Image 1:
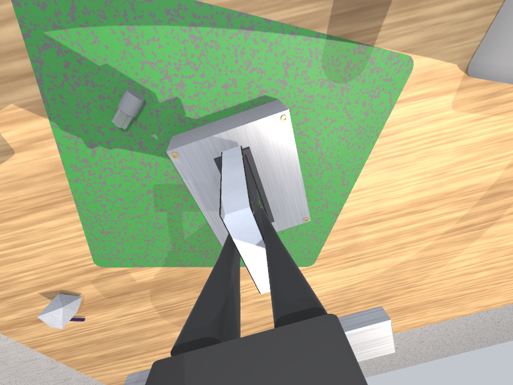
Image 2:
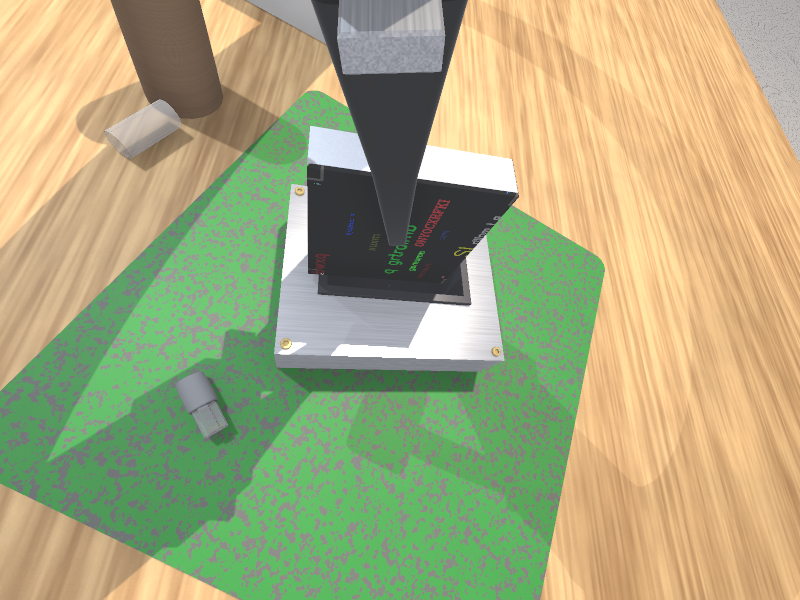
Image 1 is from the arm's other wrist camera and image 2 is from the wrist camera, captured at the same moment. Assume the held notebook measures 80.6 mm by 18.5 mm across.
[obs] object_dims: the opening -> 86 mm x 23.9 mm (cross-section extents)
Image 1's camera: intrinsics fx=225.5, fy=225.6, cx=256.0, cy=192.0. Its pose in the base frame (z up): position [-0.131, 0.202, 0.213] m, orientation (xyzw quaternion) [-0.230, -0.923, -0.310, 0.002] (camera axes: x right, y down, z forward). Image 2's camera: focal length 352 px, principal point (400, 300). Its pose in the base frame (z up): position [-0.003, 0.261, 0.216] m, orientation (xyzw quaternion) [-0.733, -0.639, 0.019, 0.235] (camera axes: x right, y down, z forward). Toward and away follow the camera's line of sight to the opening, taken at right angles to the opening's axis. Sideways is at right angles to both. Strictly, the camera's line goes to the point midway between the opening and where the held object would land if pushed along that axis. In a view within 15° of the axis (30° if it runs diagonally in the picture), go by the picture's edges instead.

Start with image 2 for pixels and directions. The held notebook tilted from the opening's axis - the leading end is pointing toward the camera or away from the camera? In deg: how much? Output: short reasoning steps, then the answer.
If it were straight, the held notebook would be seen about 30° from end-on
It's seen about 28° from end-on
Its back end leans 30 - 28 = 2° toward the camera, so its leading end points away from the camera
Answer: away, 2°
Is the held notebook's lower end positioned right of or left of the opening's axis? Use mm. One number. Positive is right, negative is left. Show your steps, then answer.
Leading end at (378, 265), opening at (398, 273)
Gap along the axis ≈ 4.3 mm
Pushed straight in, it lands at (376, 268)
Its miss has a component of 21.5 px left
Scale that way ≈ 1.63 px/mm
Offset = 21.5 / 1.63 = 13.2 mm
Answer: -13.2
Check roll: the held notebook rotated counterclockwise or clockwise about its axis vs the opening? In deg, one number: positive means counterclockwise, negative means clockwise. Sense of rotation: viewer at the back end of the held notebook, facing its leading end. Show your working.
Across its leading end, its midline runs from (309, 259) to (440, 270)
Matched to the opening, that would run from (309, 259) to (440, 270)
So it's rolled about 0°
Answer: 0
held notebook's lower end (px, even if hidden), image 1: (245, 185)
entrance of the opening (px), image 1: (247, 194)
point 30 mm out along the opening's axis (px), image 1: (251, 213)
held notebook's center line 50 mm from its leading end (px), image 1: (250, 219)
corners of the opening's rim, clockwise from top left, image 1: (221, 162), (246, 154), (269, 220), (249, 226)
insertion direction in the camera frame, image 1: [-0.15, -0.57, 0.81]
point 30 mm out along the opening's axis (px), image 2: (413, 249)
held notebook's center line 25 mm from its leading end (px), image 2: (386, 244)
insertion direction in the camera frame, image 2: [-0.27, 0.37, 0.89]
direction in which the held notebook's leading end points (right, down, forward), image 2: [-0.23, 0.35, 0.91]
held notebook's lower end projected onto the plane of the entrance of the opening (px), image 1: (245, 183)
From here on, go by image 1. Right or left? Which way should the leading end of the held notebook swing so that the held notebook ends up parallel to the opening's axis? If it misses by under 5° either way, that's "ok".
ok
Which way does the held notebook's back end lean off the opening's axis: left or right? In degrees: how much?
left, 1°
